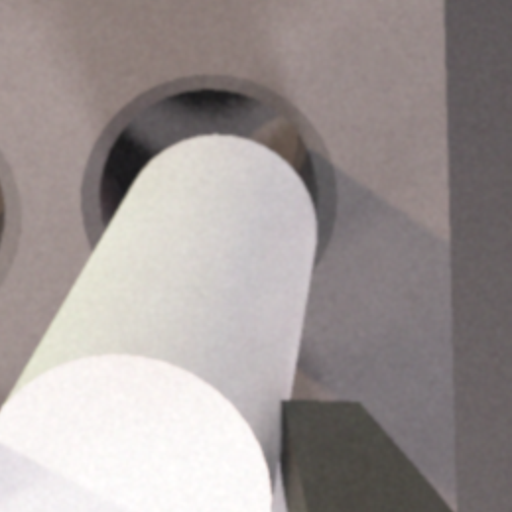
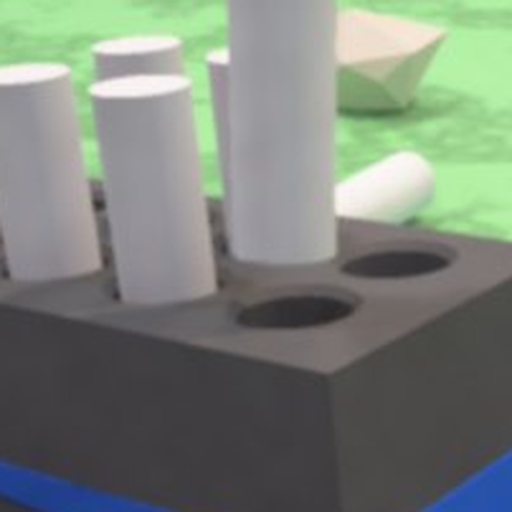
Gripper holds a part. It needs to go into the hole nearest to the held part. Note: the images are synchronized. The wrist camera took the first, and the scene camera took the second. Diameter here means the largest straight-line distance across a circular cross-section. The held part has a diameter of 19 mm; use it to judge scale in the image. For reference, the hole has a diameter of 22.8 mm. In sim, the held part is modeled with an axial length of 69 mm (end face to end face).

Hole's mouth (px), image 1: (209, 200)
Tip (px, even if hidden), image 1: (220, 227)
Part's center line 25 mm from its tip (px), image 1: (193, 300)
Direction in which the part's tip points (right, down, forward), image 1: [0.12, -0.19, 0.97]
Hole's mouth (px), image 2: (293, 305)
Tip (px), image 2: (284, 258)
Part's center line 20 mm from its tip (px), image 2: (283, 147)
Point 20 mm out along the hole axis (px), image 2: (283, 200)
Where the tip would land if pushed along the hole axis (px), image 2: (289, 306)
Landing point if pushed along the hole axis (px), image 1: (217, 204)
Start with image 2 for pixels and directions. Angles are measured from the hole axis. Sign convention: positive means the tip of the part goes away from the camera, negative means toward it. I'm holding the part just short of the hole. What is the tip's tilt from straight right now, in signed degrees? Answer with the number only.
-5
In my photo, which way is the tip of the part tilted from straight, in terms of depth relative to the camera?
Toward the camera
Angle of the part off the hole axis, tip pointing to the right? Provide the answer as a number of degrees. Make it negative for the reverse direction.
-5
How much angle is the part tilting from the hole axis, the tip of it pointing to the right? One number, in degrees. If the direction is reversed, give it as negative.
-5
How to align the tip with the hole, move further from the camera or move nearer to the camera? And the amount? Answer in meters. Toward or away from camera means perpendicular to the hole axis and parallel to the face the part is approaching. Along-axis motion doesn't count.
0.0003 m further
